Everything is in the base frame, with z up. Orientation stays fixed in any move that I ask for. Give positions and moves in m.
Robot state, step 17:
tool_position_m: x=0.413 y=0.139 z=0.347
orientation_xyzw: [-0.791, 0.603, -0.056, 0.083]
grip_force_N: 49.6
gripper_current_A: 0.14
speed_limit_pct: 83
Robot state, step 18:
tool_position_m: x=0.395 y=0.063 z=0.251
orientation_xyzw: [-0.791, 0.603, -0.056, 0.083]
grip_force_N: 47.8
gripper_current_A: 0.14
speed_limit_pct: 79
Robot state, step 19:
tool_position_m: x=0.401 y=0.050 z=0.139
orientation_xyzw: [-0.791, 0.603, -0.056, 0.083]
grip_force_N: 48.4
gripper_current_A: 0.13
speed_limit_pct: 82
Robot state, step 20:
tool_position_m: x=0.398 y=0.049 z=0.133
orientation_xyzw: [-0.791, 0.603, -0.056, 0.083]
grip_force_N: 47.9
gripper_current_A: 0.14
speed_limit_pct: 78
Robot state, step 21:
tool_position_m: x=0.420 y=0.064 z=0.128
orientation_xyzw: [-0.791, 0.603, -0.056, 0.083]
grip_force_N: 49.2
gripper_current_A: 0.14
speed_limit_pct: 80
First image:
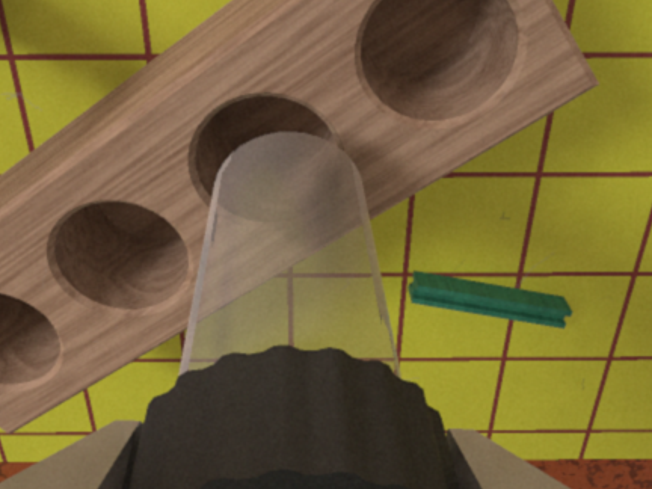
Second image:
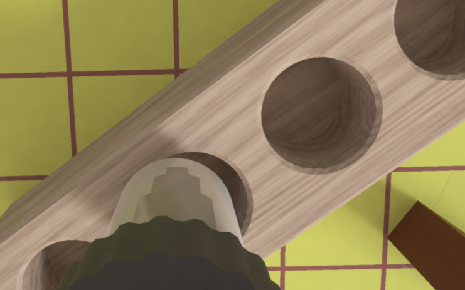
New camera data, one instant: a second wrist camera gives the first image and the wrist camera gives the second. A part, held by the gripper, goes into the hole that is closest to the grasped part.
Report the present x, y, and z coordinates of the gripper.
x=0.420 y=0.064 z=0.128
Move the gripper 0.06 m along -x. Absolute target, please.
x=0.360 y=0.064 z=0.128
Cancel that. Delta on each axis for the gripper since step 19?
x=0.019 y=0.014 z=-0.011
